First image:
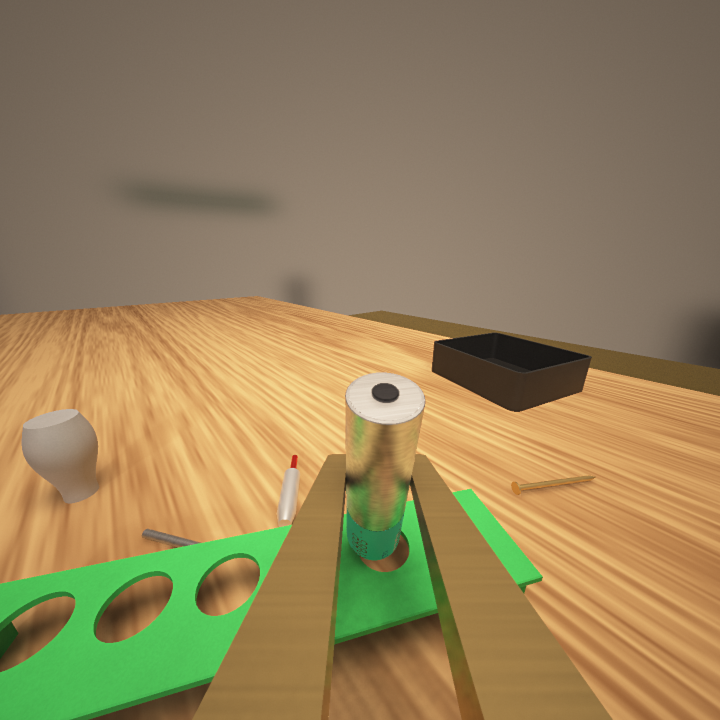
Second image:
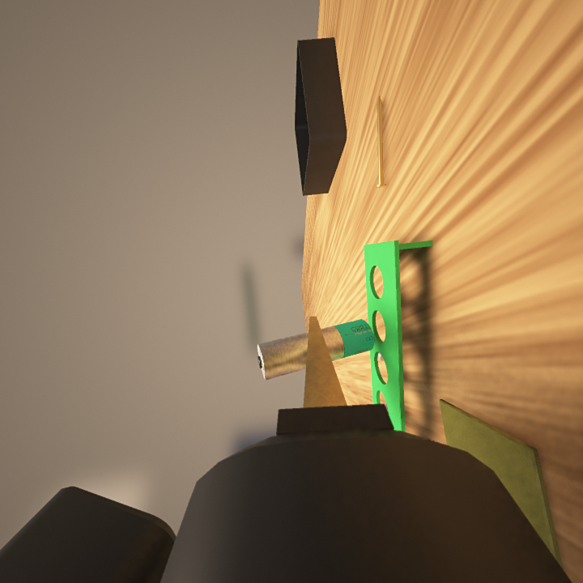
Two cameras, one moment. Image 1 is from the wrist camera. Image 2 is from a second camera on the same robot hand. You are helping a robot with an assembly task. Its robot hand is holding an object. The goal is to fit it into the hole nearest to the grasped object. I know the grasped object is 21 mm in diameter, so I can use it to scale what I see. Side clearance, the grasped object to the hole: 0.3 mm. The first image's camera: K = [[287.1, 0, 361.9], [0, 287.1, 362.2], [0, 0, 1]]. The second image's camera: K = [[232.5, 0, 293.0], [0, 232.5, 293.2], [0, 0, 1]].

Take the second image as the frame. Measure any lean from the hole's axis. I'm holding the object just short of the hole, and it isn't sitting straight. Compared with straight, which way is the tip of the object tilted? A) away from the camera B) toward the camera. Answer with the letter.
A
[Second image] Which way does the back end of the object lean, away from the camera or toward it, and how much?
Toward the camera, 12 degrees.
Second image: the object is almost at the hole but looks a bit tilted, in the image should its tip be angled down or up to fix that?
its tip should be angled down.
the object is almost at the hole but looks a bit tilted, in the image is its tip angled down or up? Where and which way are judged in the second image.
its tip is angled up.
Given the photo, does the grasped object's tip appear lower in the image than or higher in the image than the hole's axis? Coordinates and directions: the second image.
lower
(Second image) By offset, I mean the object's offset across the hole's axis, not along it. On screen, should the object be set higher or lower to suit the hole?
higher
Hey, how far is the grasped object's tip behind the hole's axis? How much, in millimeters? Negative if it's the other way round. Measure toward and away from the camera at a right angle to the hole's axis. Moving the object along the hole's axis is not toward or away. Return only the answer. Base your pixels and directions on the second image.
1.4
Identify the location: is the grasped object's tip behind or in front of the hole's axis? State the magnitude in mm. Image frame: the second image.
behind, 1.4 mm
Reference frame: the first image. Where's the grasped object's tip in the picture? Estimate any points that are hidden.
[373, 531]
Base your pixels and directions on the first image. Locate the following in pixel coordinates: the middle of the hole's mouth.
[383, 545]
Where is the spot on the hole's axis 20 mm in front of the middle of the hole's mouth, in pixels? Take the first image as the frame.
[384, 507]
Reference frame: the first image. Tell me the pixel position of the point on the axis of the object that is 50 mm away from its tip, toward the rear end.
[380, 446]
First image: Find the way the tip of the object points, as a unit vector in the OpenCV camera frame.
[-0.02, 0.83, 0.55]
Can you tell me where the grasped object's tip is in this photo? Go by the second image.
[365, 334]
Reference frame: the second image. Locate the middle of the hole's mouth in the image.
[378, 326]
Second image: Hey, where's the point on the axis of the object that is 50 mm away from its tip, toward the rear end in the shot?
[293, 353]
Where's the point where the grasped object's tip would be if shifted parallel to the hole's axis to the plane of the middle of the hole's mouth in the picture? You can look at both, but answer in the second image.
[378, 332]
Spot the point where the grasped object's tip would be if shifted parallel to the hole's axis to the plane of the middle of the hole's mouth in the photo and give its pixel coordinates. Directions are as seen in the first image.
[372, 548]
